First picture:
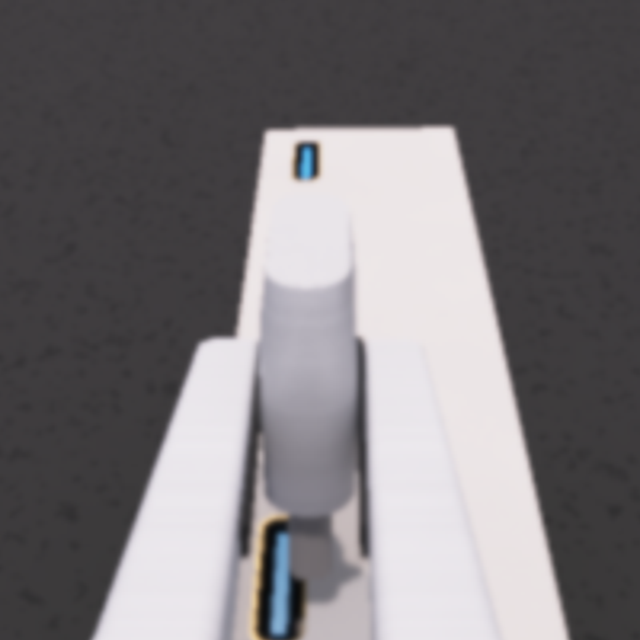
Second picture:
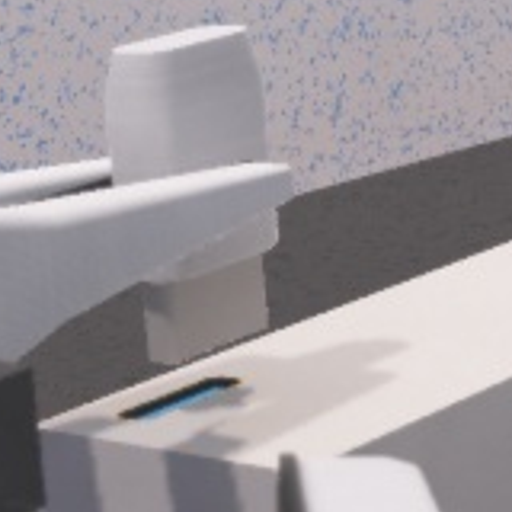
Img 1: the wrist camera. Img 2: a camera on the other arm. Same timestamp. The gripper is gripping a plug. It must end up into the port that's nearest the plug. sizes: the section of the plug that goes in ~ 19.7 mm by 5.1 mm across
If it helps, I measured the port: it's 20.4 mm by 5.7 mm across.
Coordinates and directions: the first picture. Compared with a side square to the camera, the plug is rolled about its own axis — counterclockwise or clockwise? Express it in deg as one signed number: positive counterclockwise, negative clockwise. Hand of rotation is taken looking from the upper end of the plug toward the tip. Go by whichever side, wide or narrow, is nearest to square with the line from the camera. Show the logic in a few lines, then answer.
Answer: Across its tip, its midline runs from [291, 518] to [333, 518]
Square to the camera, that would run from [291, 518] to [333, 517]
So it's rolled about 2° clockwise
Answer: -2
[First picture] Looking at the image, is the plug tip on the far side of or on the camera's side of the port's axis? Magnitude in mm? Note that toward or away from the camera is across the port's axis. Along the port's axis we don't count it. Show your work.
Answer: The first picture: tip at [312, 518], port at [281, 576]
The second picture: tip at [209, 343], port at [180, 398]
Let g be the gap along the axis, d the offset away from the first picture's camera, and s the offset to the right in the first picture
s ≈ 4.0 mm
In the first picture it looks 6.3 mm out along the axis: 0.72 g + 0.7 d - 0.01 s = 6.3
In the second picture it looks 6.4 mm out along the axis: 0.96 g + 0.21 d - 0.17 s = 6.4
Solving: g = 7.0 mm, d = 1.9 mm
Answer: Far side, 1.9 mm
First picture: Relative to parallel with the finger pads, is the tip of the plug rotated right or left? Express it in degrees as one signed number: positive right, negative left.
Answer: 0
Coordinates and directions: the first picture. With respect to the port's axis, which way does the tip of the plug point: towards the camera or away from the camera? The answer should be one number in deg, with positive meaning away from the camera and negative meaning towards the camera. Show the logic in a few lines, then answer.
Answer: If it were straight, the plug would be seen about 48° from end-on
It's seen about 48° from end-on
Its upper end leans 48 - 48 = 0°
Answer: 0
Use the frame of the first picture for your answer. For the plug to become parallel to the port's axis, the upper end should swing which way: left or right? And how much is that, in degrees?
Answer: Left, 1 deg
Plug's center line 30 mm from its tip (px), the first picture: [309, 306]
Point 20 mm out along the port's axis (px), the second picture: [164, 242]
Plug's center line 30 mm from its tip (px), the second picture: [187, 109]
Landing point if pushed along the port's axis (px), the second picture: [214, 397]
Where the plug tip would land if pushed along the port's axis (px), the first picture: [313, 562]
